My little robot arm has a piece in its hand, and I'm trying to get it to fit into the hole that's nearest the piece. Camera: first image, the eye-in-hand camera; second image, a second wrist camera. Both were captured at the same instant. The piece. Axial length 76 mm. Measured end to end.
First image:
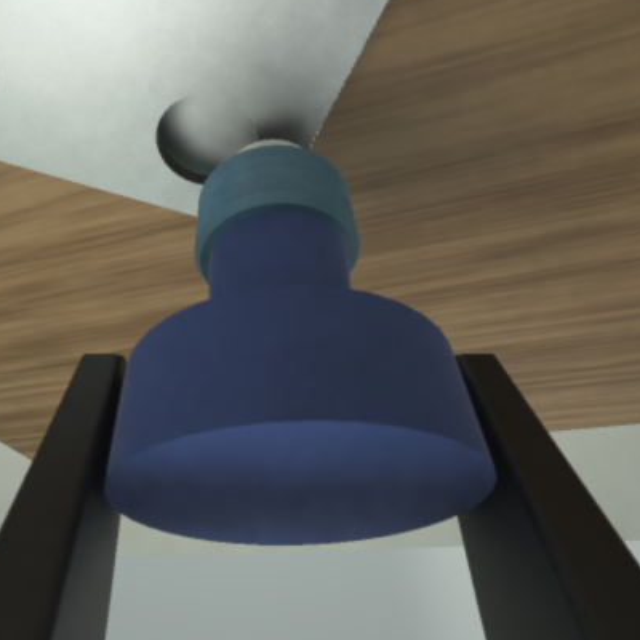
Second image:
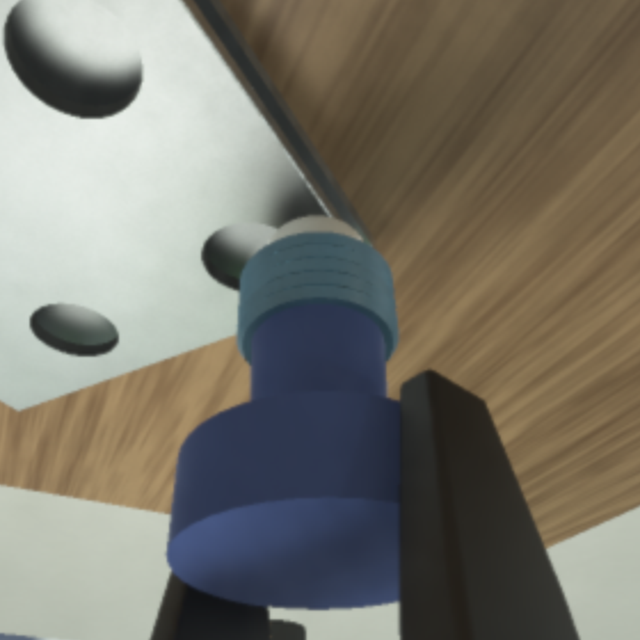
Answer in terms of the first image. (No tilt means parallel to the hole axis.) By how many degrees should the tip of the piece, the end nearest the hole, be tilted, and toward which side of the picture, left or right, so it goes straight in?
2° to the right

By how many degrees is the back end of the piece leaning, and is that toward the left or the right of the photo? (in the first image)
2°, toward the right.

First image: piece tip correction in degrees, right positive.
2

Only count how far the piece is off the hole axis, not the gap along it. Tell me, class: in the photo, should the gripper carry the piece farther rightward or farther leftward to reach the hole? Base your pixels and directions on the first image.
It should carry it farther leftward.

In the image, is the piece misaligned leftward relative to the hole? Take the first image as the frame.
No

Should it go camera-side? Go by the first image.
Yes.

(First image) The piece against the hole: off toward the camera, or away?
away
